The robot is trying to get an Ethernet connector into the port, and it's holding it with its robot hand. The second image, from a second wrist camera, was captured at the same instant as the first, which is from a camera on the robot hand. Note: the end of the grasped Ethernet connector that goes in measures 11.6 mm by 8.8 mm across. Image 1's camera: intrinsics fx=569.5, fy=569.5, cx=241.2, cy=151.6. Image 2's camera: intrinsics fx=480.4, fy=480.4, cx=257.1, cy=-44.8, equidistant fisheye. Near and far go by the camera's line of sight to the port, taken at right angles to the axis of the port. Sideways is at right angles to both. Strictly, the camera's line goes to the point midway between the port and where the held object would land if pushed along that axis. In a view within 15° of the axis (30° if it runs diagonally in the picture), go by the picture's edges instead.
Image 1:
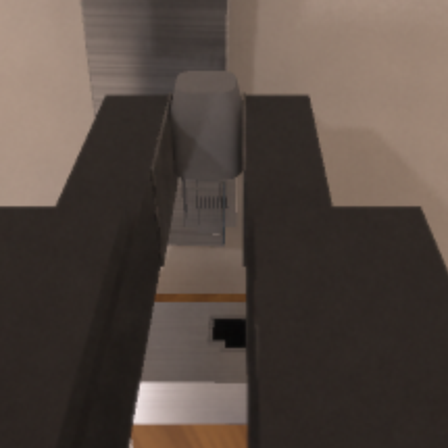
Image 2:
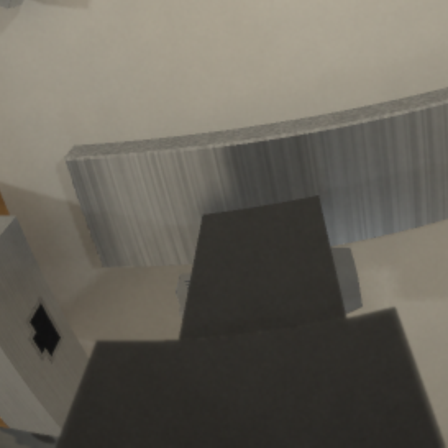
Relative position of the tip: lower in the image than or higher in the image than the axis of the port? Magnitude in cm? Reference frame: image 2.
Higher, 0.64 cm
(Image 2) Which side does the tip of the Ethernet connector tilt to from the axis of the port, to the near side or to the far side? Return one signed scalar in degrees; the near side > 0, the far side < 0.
0
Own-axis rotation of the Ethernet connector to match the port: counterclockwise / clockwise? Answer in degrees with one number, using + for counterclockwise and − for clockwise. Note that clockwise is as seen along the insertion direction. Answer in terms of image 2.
0
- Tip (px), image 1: (211, 218)
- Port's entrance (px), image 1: (236, 329)
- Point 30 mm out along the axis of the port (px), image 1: (235, 242)
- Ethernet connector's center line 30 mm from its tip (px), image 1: (206, 104)
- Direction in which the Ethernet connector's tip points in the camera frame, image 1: [0.00, 0.84, 0.54]
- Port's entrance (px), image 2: (45, 330)
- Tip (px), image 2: (184, 303)
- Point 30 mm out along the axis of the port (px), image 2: (171, 332)
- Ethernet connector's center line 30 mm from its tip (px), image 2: (331, 283)
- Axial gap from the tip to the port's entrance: 3.41 cm
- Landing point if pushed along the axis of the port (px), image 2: (41, 304)
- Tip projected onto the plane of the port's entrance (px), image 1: (215, 319)
